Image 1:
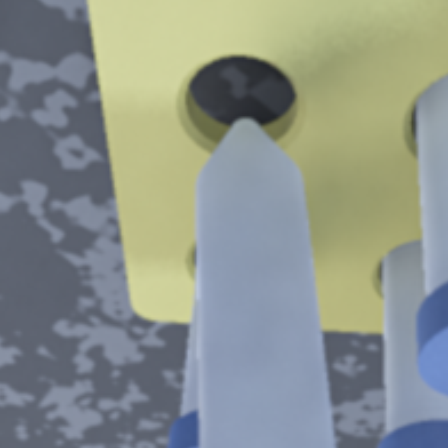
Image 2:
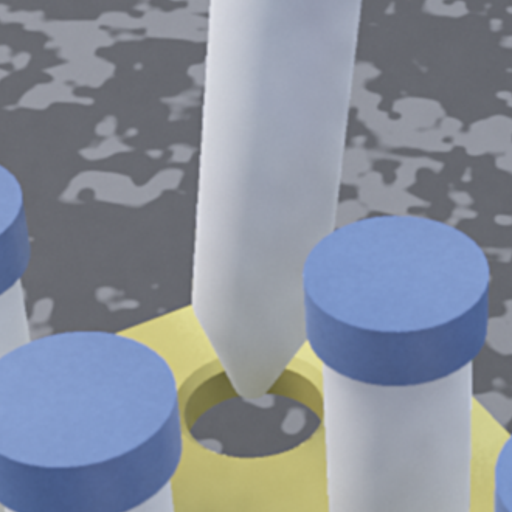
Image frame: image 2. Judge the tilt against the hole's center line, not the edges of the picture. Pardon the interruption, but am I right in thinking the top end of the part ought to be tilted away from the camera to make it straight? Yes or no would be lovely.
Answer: Yes
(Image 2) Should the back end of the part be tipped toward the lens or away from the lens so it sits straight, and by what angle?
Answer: Away from the lens, 2.9°
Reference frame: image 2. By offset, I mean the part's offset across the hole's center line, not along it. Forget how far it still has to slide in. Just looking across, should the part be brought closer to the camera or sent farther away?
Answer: farther away
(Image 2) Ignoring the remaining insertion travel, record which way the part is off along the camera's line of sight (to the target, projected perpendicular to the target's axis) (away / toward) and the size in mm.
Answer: Toward, 1.1 mm
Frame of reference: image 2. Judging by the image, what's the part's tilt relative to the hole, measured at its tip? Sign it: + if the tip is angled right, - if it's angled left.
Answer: -6.7°
